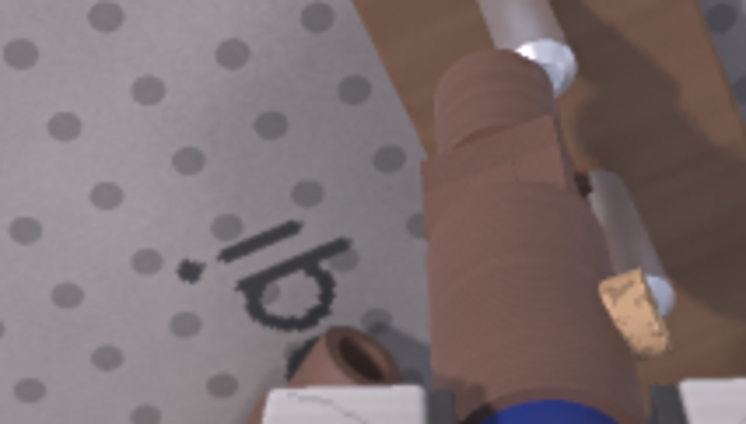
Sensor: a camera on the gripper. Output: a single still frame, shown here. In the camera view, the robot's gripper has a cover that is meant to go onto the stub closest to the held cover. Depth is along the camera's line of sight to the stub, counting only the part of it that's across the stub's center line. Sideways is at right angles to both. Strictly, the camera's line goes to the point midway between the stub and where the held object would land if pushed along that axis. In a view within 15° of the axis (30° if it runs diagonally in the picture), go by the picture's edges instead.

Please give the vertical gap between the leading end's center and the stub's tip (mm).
0.7

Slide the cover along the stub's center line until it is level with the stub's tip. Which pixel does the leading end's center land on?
[493, 95]

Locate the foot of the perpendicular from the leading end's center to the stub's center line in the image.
[547, 83]

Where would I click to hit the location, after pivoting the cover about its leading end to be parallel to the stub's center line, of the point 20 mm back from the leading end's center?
[541, 231]

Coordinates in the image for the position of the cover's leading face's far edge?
[513, 148]

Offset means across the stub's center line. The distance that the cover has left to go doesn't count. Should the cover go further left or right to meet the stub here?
right

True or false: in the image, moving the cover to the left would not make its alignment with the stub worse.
False

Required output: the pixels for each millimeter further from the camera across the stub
9.2

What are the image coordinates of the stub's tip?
[545, 79]

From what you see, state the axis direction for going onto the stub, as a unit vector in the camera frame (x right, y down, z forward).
[-0.11, -0.38, 0.92]

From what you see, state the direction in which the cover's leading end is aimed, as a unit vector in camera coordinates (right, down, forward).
[0.01, -0.39, 0.92]

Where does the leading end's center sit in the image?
[494, 100]

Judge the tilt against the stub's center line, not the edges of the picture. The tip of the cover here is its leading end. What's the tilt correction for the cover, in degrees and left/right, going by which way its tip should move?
6° left

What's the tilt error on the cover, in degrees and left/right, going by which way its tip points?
6° right
